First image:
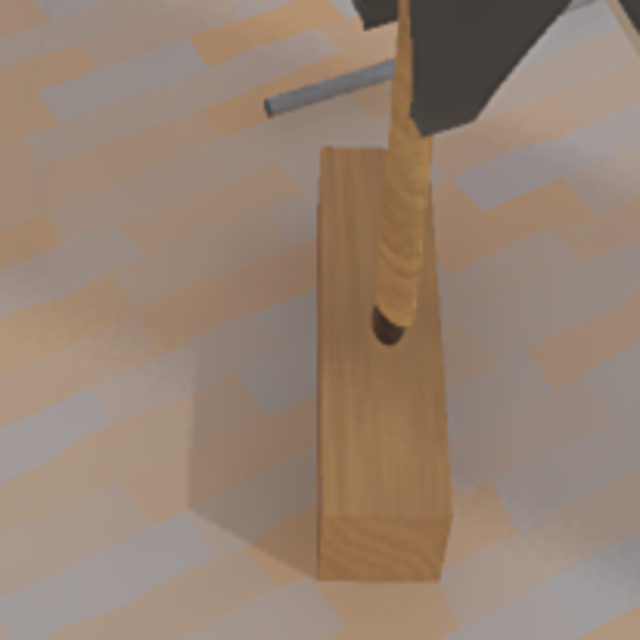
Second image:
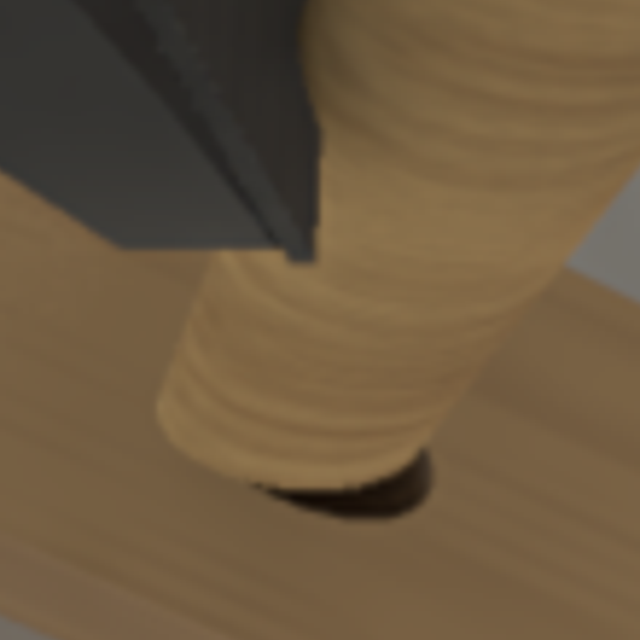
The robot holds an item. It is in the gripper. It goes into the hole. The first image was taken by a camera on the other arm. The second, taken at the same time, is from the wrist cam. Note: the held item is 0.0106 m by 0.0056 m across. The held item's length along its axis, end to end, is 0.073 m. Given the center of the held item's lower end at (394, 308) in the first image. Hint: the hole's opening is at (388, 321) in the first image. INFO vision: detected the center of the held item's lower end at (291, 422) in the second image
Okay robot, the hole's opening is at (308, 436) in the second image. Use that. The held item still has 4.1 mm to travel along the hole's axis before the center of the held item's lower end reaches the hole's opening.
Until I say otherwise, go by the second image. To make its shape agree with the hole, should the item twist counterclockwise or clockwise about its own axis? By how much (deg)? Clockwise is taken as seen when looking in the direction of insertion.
Clockwise, 23 deg
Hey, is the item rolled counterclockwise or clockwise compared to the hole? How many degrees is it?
Counterclockwise, 23 deg
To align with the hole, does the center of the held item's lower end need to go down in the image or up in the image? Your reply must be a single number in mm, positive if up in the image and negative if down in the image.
1
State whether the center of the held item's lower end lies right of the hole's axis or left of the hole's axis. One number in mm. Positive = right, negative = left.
-1
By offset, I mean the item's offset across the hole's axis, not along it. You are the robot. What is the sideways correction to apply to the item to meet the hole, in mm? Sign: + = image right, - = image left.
+1 mm
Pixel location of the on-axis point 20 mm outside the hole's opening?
(312, 295)
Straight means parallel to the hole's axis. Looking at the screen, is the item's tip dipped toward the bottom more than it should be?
No
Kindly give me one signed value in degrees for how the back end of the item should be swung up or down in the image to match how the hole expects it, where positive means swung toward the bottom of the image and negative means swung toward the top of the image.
-3°
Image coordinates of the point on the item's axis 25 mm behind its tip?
(377, 270)
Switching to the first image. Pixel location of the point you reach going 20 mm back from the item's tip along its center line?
(403, 219)
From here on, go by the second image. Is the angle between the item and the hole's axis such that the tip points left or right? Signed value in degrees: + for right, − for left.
-6
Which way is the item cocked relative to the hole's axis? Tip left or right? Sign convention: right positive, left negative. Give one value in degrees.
-6
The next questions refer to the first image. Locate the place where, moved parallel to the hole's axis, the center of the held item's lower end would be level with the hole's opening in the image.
(392, 323)
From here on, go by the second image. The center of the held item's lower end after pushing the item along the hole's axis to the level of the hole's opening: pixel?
(291, 447)
